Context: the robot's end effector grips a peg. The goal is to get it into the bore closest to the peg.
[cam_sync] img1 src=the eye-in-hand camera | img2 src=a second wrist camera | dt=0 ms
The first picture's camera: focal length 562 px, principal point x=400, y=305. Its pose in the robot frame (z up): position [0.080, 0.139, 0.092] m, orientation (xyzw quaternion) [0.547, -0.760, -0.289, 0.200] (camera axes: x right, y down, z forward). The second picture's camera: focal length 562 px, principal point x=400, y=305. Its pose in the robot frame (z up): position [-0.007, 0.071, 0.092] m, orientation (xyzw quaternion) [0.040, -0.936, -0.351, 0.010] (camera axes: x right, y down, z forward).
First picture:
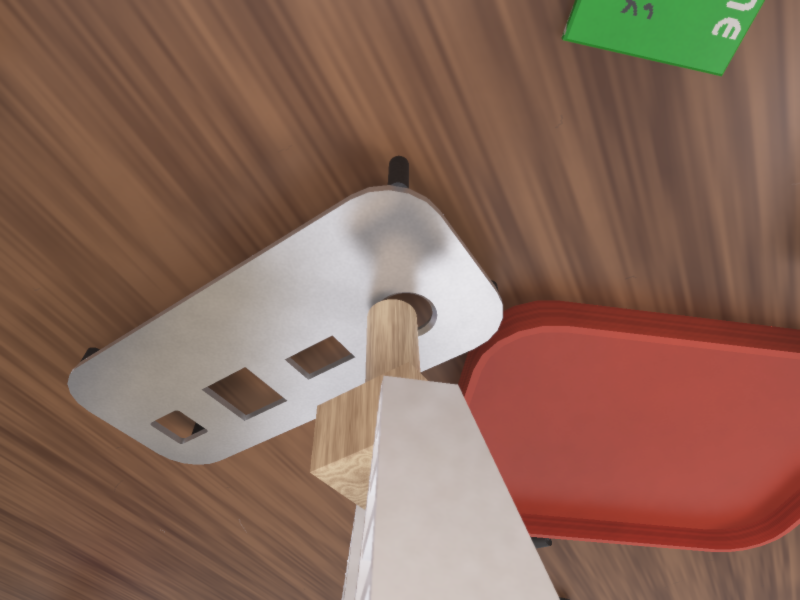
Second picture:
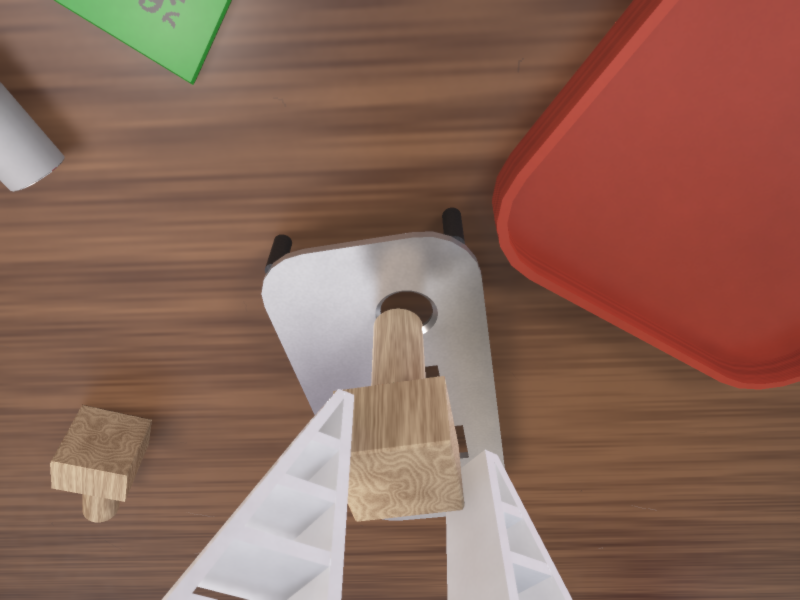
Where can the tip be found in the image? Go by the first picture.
x=391, y=318

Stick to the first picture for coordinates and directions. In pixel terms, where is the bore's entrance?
x=406, y=316

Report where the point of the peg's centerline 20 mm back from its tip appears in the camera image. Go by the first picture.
x=393, y=374

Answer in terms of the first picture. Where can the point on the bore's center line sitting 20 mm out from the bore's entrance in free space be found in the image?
x=405, y=371

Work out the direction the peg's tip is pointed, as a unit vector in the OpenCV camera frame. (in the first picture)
[-0.03, -0.66, 0.75]

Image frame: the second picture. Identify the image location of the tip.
x=398, y=327

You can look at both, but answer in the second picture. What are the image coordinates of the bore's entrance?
x=406, y=314

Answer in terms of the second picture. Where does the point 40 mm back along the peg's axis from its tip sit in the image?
x=399, y=451

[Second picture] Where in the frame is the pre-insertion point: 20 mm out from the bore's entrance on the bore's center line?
x=406, y=370

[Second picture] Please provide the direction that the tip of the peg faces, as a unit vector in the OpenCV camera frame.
[-0.01, -0.63, 0.78]

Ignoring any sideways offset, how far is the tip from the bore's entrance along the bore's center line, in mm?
2 mm

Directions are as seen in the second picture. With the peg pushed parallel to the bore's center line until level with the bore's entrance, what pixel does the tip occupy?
x=398, y=323

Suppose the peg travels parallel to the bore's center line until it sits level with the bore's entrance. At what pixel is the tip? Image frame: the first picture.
x=392, y=313

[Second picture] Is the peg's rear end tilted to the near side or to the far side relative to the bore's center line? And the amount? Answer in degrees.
near side, 1.9°

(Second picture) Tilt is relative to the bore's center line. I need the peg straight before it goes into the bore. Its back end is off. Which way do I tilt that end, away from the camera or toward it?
Away from the camera.

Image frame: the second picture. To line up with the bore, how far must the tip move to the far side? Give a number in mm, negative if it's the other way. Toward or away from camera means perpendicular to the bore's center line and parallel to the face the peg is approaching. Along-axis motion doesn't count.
-3

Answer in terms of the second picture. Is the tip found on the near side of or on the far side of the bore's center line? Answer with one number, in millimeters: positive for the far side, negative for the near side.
3

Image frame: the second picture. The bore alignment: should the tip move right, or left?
right

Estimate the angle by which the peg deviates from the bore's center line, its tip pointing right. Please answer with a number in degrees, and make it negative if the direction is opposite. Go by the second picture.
-1.1

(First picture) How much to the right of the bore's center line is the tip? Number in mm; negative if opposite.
-4

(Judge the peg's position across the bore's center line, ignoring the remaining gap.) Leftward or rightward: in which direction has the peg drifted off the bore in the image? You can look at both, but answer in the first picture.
Leftward
